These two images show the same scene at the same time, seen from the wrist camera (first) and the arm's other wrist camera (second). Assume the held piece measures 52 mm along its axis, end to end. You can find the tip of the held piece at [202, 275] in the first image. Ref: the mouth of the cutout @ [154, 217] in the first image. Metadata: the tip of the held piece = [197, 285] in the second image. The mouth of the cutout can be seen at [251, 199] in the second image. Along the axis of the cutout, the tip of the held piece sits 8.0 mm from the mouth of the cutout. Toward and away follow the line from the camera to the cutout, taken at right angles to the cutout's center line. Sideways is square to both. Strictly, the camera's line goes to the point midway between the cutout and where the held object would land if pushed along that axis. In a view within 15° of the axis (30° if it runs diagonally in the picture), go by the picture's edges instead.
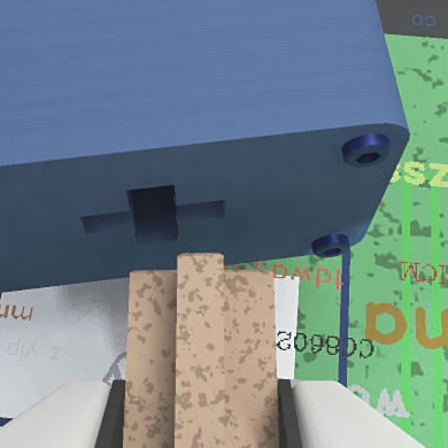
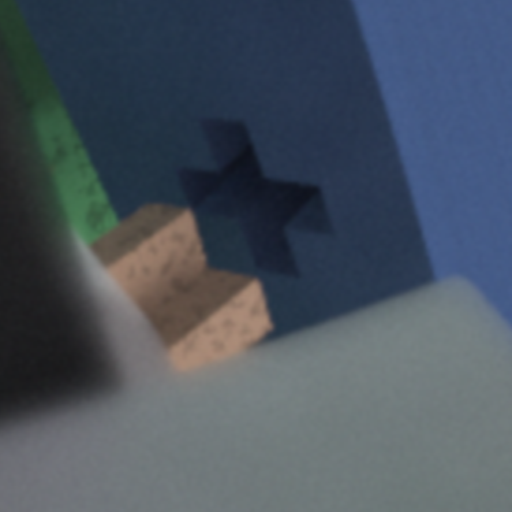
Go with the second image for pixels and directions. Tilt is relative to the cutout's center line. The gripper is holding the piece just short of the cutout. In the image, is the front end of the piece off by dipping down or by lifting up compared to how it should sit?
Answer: down

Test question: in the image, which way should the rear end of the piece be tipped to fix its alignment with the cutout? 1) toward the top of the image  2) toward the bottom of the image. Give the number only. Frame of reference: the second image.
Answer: 2

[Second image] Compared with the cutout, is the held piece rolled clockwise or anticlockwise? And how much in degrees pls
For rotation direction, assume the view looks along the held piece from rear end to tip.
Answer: Anticlockwise, 1°
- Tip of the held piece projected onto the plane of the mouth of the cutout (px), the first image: [195, 221]

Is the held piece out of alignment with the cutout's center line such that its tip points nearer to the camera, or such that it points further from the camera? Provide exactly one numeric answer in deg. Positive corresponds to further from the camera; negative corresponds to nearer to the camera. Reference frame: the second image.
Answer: 4

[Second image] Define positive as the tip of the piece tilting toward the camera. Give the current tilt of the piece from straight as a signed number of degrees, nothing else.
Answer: -4

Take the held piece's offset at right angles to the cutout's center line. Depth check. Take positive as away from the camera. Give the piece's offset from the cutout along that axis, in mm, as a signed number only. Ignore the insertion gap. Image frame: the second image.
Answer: +6.0

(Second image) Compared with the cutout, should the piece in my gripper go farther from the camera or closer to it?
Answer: It should go closer to the camera.
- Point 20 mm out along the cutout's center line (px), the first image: [170, 362]
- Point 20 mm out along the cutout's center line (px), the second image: [123, 325]

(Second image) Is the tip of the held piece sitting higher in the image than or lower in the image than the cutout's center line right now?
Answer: Lower
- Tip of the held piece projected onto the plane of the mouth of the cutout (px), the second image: [243, 238]
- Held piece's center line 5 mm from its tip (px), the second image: [164, 310]
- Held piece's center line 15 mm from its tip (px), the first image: [201, 387]

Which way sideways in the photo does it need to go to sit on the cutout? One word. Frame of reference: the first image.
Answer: left

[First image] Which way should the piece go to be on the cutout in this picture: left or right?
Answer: left
